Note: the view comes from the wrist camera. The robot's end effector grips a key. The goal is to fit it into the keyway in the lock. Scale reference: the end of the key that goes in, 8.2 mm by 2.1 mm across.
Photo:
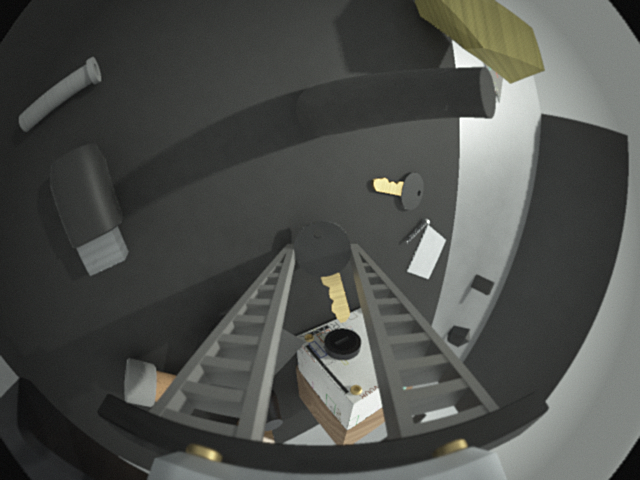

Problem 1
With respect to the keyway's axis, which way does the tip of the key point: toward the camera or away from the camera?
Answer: toward
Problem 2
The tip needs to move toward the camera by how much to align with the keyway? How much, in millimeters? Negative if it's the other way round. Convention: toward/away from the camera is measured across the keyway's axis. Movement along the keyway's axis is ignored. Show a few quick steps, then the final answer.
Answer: Tip at (343, 321), keyway at (342, 340)
Gap along the axis ≈ 14.6 mm
Pushed straight in, it lands at (341, 341)
Its miss has a component of 1.0 px toward the camera
Scale that way ≈ 1.38 px/mm
Offset = 1.0 / 1.38 = 0.7 mm
Answer: -0.7
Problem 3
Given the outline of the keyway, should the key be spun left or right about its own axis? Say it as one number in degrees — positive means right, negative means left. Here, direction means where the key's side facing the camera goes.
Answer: 32
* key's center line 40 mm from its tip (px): (320, 241)
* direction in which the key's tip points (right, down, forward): [0.27, 0.94, 0.19]
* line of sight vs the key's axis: 59 degrees
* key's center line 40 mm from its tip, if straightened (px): (348, 244)
